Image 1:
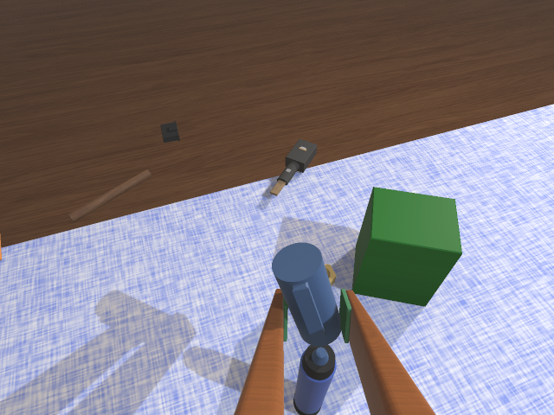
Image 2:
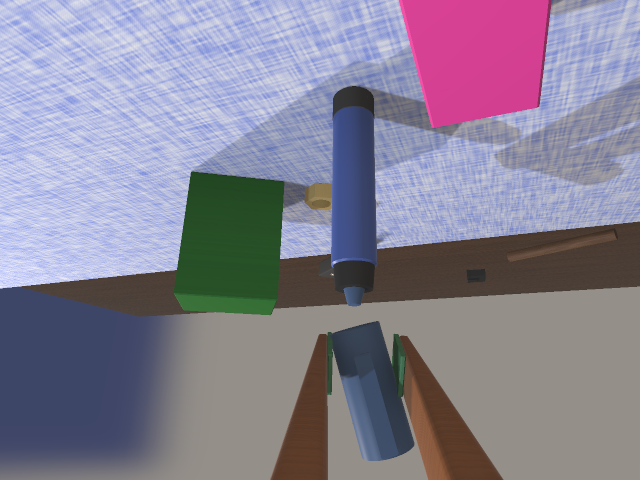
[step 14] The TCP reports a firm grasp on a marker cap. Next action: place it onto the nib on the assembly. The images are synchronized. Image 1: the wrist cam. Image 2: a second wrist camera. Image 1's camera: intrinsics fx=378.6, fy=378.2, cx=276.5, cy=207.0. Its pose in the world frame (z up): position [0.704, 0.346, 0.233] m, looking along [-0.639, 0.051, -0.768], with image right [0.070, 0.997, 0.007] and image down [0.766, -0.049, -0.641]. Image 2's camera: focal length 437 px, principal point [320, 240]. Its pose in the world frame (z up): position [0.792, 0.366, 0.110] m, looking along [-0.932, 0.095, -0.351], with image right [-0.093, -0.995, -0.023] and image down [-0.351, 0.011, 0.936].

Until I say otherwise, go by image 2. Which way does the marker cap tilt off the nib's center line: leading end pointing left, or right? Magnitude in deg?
16 degrees left
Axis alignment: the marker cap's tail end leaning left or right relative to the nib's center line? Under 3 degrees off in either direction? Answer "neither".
Right
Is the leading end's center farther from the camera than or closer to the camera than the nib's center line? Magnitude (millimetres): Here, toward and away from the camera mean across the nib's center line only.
8.2 mm farther
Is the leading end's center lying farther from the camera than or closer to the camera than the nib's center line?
Farther
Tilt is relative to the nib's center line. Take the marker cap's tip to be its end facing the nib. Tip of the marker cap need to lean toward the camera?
No
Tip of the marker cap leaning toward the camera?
Yes
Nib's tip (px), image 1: [321, 352]
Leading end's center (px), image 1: [320, 326]
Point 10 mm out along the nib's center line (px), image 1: [323, 343]
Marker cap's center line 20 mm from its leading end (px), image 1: [309, 296]
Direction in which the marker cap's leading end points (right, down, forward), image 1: [0.27, 0.75, 0.61]
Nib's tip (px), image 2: [354, 305]
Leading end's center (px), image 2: [353, 327]
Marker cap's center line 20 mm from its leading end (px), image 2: [370, 388]
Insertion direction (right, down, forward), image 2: [0.02, -0.94, 0.35]
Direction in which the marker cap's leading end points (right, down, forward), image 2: [-0.26, -0.95, 0.17]
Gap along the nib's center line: 5.9 mm
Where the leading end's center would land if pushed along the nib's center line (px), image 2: [353, 310]
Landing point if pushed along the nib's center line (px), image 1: [319, 332]
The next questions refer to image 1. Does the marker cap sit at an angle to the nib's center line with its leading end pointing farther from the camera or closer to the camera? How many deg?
5 degrees closer
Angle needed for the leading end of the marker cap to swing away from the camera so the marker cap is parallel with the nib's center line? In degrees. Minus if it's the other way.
5
